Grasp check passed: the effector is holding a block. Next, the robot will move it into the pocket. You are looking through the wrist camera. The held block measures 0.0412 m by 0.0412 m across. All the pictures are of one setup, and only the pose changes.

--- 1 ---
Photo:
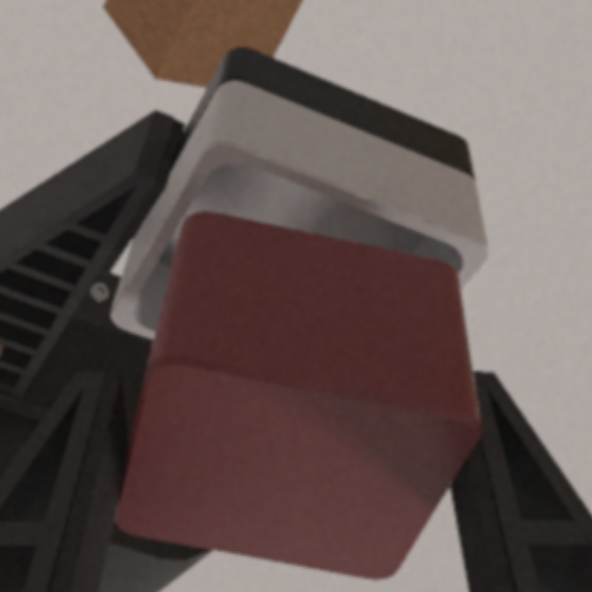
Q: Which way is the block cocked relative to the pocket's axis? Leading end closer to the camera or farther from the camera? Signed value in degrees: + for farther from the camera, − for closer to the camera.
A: 0.0
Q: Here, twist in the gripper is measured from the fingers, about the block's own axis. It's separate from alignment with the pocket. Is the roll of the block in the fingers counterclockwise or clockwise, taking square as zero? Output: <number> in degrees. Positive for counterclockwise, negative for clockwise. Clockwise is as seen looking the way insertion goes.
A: -13.0
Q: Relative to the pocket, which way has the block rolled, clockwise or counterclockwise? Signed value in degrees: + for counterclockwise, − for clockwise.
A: +12.2
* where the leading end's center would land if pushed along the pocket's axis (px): (297, 280)

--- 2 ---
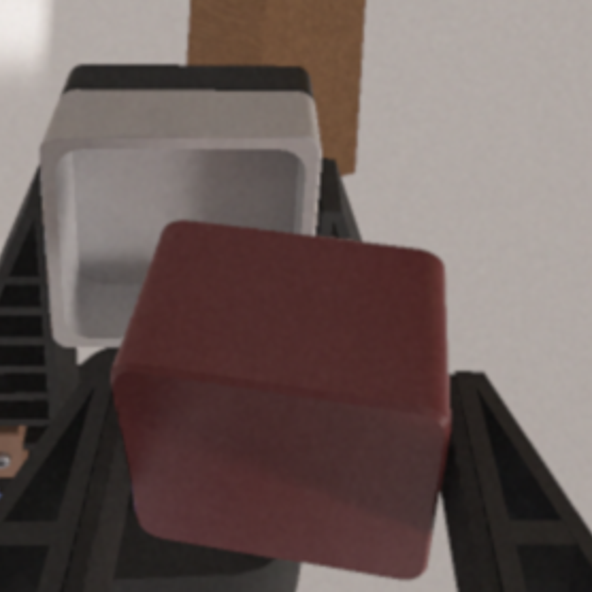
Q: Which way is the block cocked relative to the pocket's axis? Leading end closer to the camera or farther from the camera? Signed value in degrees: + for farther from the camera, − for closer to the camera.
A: -8.1
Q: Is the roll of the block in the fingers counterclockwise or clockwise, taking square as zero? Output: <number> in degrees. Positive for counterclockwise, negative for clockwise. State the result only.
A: +0.3
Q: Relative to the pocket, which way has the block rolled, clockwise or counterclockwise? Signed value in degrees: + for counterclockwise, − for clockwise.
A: +2.9
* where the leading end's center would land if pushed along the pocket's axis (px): (291, 214)

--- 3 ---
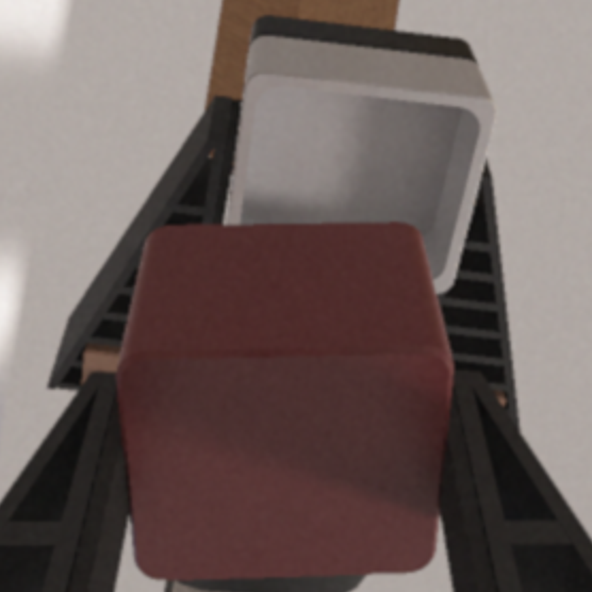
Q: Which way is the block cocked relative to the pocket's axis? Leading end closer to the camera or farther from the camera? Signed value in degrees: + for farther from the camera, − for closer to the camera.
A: +0.3
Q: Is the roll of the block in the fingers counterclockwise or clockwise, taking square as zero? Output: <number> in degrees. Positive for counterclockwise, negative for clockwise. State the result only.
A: 0.0
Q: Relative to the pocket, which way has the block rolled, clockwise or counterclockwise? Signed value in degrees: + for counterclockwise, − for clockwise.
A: +7.5
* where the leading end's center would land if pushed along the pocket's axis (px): (287, 180)

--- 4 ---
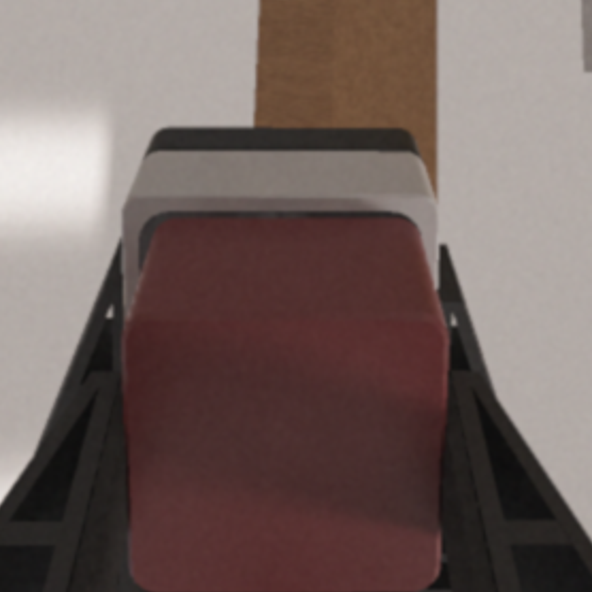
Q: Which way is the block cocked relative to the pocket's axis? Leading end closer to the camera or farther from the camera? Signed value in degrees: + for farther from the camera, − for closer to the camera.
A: 0.0
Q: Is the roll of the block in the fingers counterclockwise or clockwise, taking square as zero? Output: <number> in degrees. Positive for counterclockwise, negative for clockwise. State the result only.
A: 0.0
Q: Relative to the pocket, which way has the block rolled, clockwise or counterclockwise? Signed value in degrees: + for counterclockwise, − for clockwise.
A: 0.0
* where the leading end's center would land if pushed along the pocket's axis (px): (287, 335)

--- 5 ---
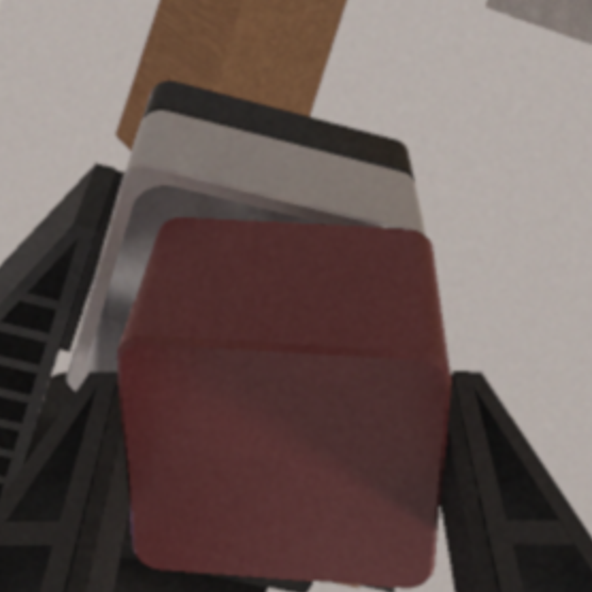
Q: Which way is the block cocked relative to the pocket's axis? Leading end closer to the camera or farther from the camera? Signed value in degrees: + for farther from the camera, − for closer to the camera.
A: +1.3
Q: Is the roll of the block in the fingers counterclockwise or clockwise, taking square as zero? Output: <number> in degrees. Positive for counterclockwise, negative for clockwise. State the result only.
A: -0.1
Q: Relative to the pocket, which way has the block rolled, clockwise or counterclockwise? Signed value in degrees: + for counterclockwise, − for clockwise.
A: +17.0
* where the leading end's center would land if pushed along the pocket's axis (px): (294, 307)

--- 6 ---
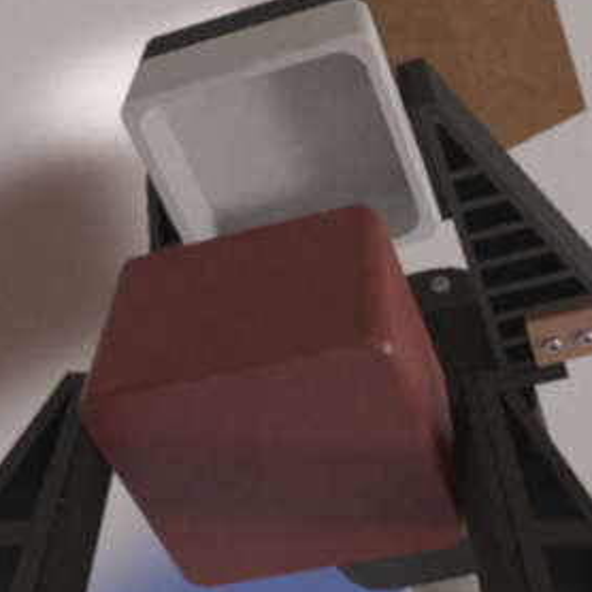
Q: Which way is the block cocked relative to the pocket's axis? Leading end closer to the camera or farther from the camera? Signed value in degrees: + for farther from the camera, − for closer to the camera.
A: -2.0
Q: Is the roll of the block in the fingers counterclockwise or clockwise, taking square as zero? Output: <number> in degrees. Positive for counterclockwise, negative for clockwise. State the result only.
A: +19.1
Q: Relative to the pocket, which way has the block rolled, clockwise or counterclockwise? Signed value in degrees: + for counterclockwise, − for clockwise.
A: -0.5
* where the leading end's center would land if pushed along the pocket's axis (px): (289, 194)

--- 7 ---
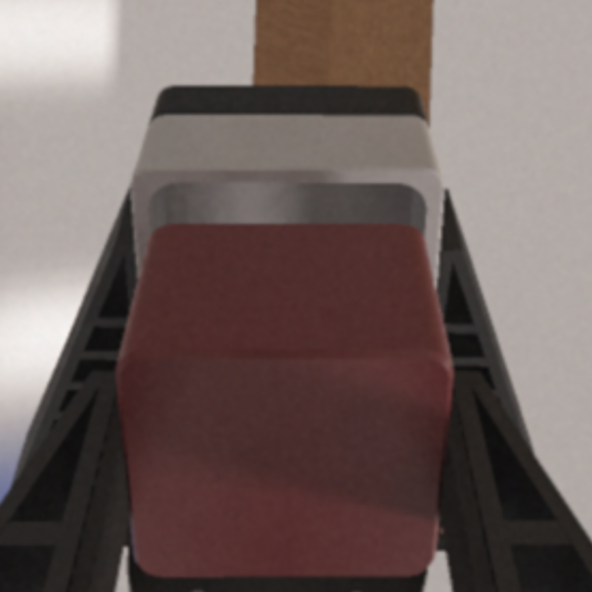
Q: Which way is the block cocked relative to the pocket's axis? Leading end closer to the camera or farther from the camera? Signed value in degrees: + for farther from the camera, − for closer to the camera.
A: 0.0
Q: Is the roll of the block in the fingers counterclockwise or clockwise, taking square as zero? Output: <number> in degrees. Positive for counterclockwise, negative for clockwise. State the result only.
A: 0.0
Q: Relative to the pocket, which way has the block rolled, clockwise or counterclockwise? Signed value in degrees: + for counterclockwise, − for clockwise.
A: 0.0
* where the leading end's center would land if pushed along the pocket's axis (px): (287, 292)

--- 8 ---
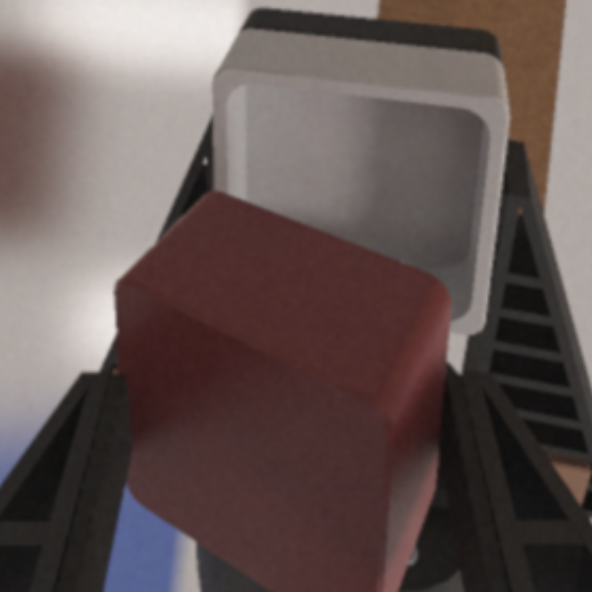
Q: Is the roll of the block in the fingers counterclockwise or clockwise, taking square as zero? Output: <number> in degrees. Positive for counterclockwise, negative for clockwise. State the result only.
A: -0.7
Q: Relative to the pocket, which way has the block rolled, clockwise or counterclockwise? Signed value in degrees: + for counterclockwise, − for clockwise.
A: +0.6
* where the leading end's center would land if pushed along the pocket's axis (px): (332, 251)
